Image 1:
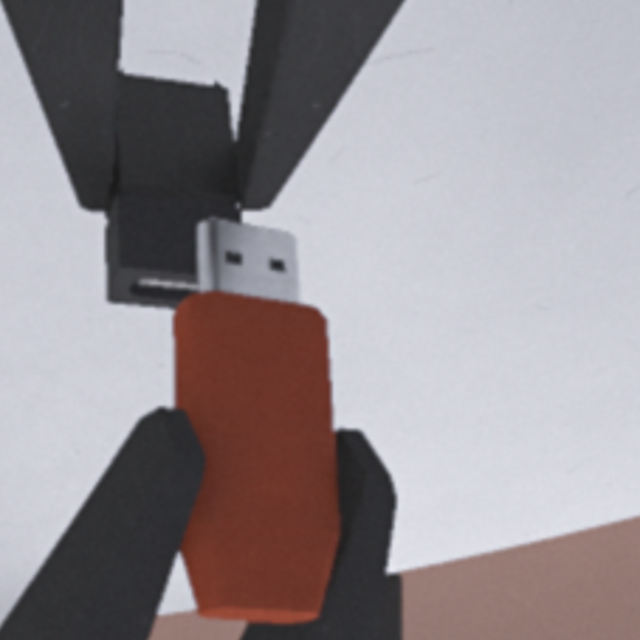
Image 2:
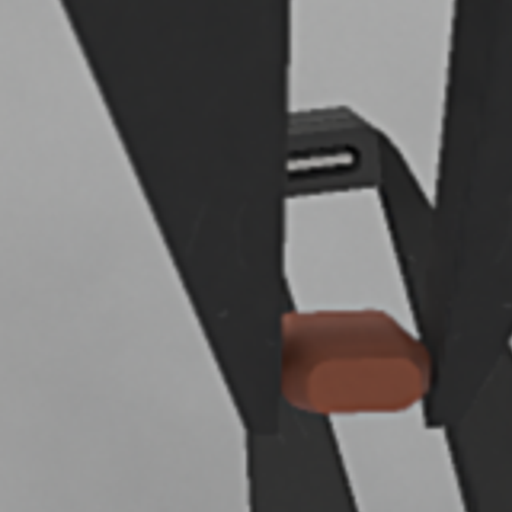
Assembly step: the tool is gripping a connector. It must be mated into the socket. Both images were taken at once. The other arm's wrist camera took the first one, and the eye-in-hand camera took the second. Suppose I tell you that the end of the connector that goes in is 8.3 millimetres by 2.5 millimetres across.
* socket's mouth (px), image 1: (176, 292)
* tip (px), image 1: (247, 231)
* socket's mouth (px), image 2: (318, 163)
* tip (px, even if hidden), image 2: (327, 330)
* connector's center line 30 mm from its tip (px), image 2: (364, 385)
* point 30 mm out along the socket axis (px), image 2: (354, 212)
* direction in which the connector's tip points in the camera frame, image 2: [-0.01, -0.20, 0.98]
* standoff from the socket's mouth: 3.8 mm
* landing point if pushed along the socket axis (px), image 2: (323, 321)
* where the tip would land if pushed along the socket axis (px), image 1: (243, 191)
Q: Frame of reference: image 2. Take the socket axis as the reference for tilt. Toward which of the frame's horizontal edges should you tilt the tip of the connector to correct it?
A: Toward the top edge
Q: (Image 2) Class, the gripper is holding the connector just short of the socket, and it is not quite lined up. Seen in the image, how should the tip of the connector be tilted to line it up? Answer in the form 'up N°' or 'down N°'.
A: up 6°
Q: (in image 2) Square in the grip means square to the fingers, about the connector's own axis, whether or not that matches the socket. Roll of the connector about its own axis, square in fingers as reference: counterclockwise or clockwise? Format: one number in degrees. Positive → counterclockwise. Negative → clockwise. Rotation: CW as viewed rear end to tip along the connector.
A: 0
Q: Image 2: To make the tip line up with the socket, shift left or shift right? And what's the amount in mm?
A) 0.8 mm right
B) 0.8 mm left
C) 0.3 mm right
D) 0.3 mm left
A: B
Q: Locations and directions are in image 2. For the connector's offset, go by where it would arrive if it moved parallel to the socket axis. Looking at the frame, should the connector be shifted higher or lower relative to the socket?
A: Higher
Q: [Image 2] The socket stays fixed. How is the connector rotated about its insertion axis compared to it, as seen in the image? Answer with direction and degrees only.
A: clockwise 5 degrees
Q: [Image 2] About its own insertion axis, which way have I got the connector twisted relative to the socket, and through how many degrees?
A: Clockwise, through 5 degrees.
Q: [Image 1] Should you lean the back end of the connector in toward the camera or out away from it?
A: toward
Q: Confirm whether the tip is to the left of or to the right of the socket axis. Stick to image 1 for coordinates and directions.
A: right
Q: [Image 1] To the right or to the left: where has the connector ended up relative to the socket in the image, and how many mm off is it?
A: To the right, 6.3 mm
